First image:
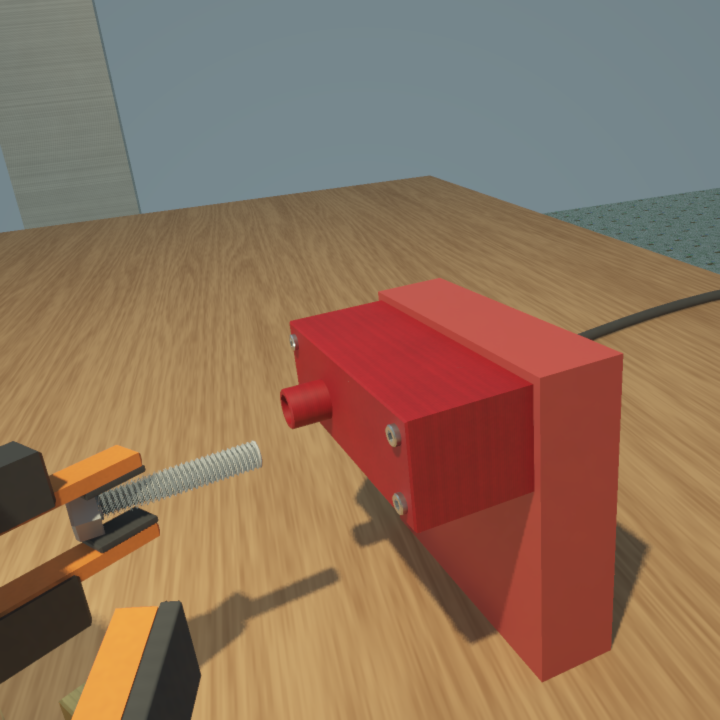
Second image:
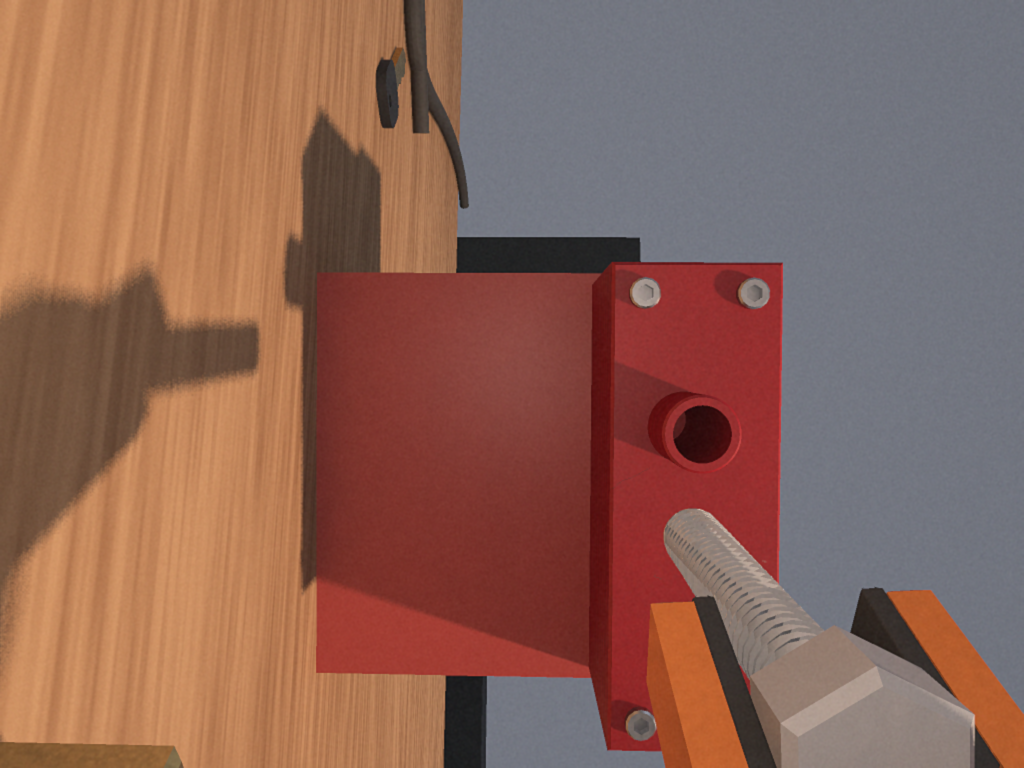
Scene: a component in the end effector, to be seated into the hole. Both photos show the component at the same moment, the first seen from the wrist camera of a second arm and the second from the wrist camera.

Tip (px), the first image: [257, 453]
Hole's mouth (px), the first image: [286, 409]
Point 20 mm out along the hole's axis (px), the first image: [218, 427]
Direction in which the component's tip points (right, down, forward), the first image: [0.88, -0.25, 0.40]
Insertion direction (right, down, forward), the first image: [0.91, -0.23, 0.33]
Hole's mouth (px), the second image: [702, 434]
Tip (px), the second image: [691, 535]
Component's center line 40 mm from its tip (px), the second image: [823, 702]
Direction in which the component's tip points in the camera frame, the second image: [0.02, -0.09, 1.00]
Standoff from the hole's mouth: 12.7 mm
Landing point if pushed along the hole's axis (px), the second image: [670, 514]
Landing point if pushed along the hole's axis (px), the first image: [301, 441]
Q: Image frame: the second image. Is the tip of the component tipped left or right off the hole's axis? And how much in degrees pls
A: 0 deg
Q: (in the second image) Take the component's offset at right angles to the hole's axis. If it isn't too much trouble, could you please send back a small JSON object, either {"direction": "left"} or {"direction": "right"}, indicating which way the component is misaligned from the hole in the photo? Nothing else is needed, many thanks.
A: {"direction": "left"}
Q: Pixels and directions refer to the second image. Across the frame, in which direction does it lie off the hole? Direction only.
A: left
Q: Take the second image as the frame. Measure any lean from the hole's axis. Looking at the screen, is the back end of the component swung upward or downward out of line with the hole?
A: downward
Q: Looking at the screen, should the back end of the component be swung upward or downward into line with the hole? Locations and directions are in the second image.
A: upward
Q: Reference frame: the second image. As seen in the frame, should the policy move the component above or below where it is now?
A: Above
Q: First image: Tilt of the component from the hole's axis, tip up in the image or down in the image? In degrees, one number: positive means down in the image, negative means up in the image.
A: -2
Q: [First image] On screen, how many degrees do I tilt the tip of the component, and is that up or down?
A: 2°, down
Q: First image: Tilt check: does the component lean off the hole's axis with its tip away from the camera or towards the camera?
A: Away
